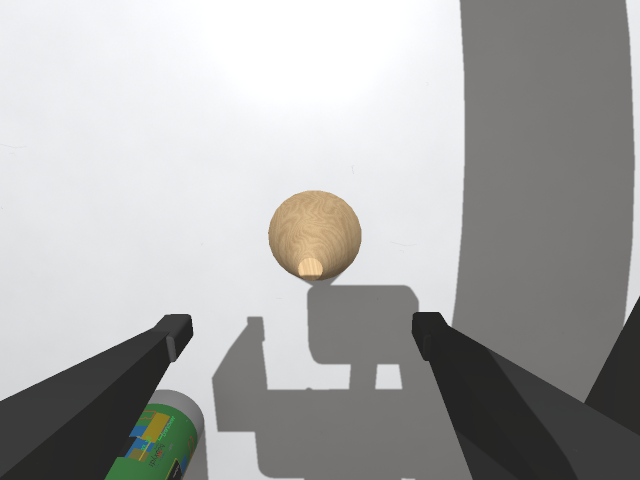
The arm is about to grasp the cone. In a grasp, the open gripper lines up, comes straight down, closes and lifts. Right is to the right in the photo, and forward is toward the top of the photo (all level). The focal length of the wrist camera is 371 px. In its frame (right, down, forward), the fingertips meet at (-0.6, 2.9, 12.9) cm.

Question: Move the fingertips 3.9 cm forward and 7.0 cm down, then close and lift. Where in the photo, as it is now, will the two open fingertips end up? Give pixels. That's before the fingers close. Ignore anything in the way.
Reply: (235, 188) and (387, 186)

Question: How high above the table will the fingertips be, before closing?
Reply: 4.2 cm

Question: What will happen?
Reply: The fingers miss it, and close on air.
